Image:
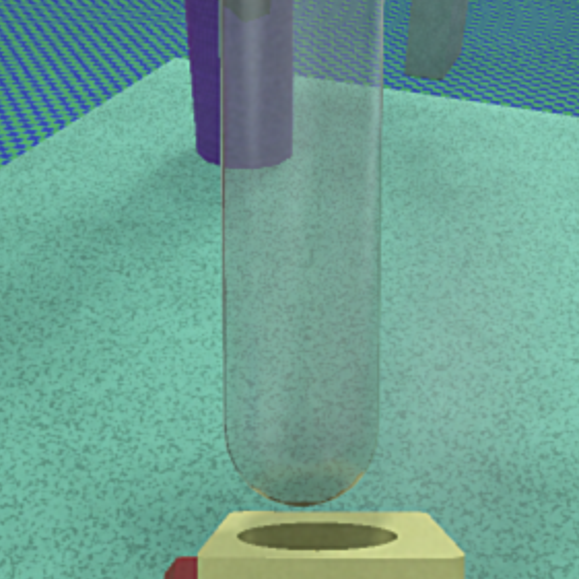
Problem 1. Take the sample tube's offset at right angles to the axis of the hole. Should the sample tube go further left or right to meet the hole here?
right

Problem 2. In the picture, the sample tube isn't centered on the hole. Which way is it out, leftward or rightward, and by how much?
Leftward, 2.6 mm
